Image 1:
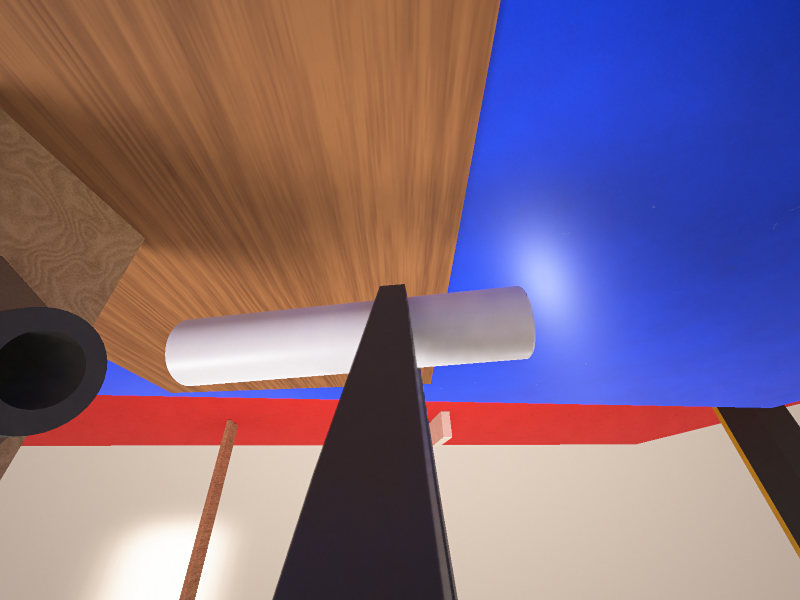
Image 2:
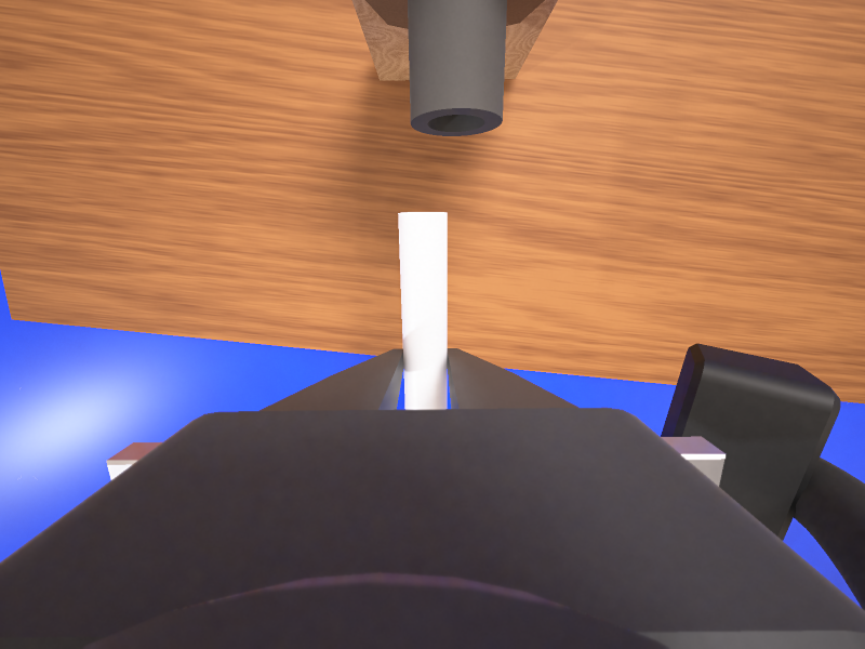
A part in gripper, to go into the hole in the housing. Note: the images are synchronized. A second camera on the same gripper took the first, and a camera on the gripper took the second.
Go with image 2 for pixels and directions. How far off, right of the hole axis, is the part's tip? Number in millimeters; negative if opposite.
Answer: -10.5
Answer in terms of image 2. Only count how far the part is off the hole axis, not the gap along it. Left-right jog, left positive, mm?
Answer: -10.5 mm
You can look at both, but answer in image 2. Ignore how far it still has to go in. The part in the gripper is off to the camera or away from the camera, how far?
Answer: Away from the camera, 6.2 mm.
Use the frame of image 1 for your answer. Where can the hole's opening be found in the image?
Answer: [43, 368]
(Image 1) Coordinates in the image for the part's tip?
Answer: [192, 351]
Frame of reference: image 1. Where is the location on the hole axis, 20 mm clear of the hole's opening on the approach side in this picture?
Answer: [129, 361]
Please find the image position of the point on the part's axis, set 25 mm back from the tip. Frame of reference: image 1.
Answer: [291, 343]
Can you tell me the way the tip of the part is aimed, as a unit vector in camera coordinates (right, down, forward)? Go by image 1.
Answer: [-0.99, 0.10, 0.09]
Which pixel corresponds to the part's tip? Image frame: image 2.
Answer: [422, 213]
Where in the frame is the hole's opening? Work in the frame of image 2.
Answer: [456, 124]
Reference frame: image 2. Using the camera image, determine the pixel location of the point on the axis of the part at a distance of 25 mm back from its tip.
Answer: [424, 288]
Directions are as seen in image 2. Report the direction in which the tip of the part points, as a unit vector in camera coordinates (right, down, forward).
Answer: [-0.01, -0.96, -0.26]
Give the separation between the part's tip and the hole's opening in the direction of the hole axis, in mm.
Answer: 24.3 mm
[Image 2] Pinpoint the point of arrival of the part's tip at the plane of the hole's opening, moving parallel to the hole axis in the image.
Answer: [421, 130]
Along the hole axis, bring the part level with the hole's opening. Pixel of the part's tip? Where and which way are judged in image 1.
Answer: [103, 360]
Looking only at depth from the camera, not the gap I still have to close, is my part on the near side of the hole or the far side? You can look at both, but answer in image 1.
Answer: It's on the far side.
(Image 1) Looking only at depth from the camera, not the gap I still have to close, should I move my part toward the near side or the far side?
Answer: Toward the near side.
